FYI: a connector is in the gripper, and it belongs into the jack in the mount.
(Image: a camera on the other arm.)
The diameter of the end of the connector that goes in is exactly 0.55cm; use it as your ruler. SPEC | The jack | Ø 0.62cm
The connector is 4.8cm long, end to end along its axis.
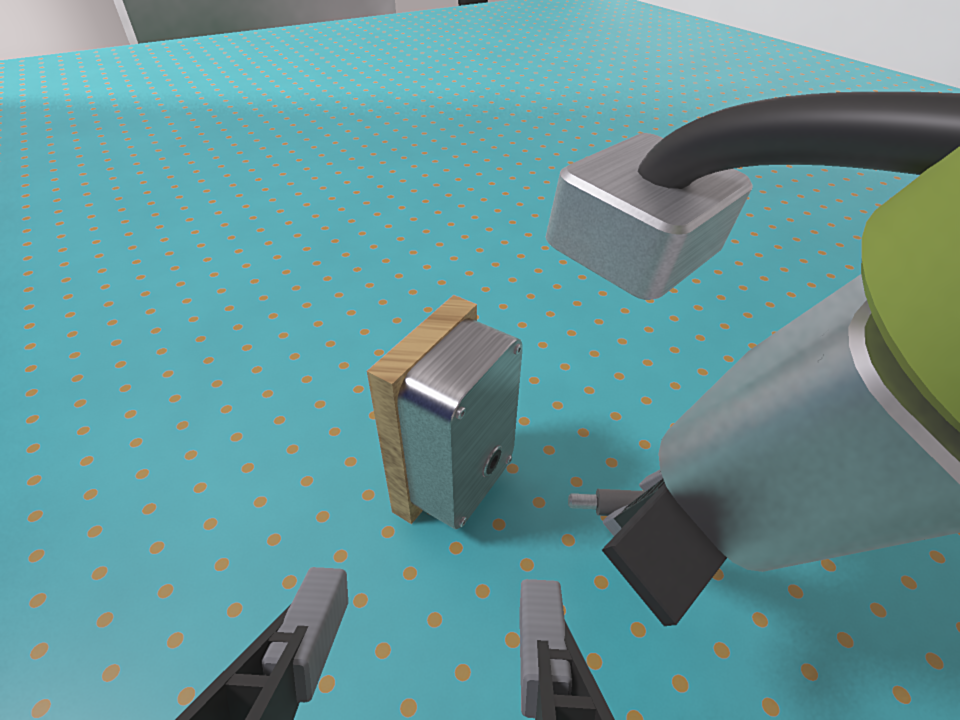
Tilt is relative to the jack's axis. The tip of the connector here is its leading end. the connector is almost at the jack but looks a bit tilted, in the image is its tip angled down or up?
its tip is angled down.

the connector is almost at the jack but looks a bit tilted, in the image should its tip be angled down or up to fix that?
its tip should be angled up.

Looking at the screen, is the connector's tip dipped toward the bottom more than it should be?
Yes

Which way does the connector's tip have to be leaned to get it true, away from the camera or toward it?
Away

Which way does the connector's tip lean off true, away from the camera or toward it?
Toward

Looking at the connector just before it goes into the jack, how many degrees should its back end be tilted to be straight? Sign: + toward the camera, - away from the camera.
+18°
